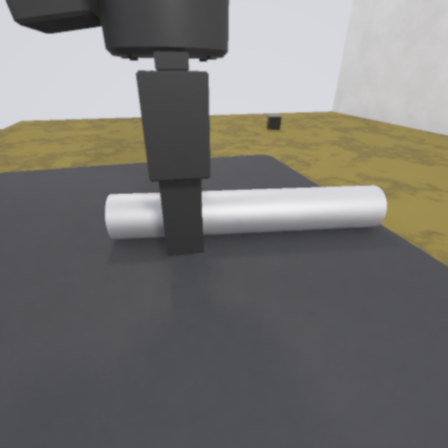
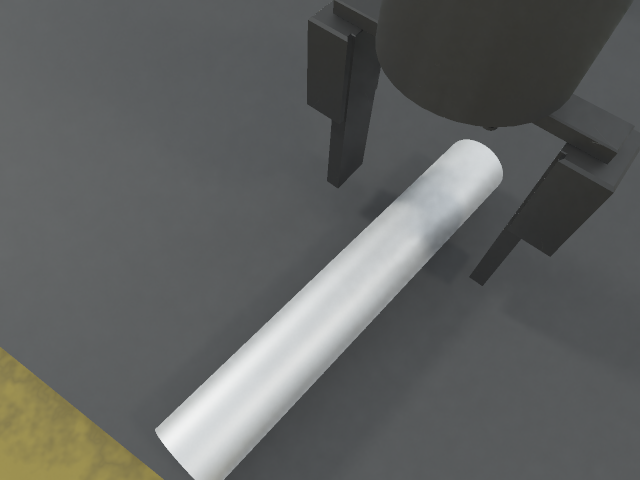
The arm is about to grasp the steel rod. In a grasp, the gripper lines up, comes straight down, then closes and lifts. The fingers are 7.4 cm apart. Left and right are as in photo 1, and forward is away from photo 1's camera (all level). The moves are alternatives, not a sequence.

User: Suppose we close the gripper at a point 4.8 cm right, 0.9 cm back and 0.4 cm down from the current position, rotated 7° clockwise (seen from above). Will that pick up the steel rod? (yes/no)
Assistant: yes

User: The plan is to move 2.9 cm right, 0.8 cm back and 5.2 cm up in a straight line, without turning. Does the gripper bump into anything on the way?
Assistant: No

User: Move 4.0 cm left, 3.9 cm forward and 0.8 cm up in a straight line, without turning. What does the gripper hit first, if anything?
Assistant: The steel rod

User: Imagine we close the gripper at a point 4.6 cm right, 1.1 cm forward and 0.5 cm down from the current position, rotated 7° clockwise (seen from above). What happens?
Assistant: It's held firmly, and lifts cleanly.

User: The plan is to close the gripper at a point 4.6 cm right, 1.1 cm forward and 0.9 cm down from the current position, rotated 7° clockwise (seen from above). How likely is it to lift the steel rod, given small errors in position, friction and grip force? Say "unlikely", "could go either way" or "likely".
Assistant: likely
